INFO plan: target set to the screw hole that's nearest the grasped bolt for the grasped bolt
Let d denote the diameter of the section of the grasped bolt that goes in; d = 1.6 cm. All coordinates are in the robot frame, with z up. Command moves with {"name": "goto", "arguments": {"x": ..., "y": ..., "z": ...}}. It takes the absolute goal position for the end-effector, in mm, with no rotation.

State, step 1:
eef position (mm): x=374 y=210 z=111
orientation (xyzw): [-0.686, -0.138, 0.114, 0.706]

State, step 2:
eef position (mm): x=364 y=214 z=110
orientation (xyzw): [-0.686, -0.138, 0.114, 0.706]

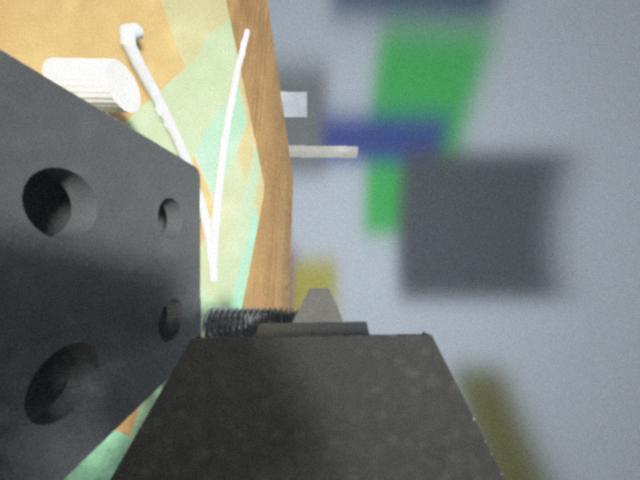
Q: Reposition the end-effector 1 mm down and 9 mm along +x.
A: {"name": "goto", "arguments": {"x": 373, "y": 214, "z": 109}}
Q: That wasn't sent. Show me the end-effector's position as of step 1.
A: x=374 y=210 z=111
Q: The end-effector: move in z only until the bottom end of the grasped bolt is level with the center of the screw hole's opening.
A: {"name": "goto", "arguments": {"x": 364, "y": 214, "z": 100}}
